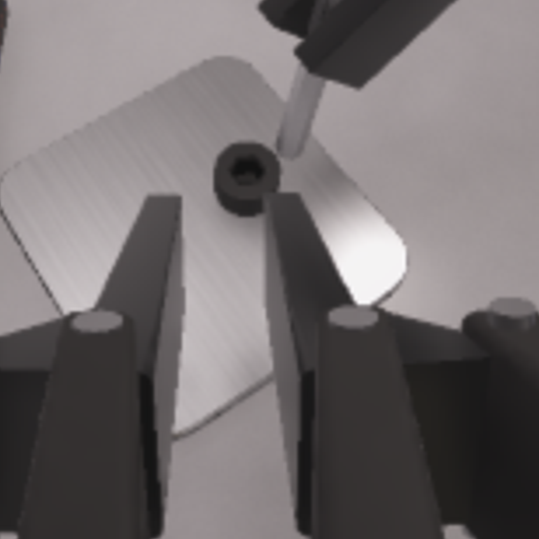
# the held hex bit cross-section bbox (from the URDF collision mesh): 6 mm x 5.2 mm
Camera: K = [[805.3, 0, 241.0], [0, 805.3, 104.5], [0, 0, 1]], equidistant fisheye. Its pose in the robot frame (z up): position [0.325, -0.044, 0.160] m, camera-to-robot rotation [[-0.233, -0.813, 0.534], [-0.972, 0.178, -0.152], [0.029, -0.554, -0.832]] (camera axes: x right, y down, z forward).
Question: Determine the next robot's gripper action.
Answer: Tilt the held hex bit's top 6° left and 8° toward the camera, pivoting on its tip. Turn it 20° counterclockwise, as seen from its top. Shift the held hex bit 0.0079 m left and 0.0039 m toward the camera. Then push it straight in.
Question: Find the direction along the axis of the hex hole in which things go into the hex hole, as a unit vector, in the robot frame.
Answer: [0.00, 0.00, -1.00]
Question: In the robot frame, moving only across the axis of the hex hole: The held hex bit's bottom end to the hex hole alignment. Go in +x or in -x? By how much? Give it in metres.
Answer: -x, 0.0010 m
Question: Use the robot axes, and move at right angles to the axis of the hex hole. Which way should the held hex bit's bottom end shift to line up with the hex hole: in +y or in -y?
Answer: +y
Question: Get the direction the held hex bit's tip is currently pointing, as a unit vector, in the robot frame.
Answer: [-0.09, 0.14, -0.99]
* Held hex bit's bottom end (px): (288, 150)
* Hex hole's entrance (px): (247, 169)
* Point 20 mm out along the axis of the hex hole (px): (251, 117)
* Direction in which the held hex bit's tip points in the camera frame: [-0.14, 0.64, 0.75]
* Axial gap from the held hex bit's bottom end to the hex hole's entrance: 0.0031 m
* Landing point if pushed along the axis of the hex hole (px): (287, 157)
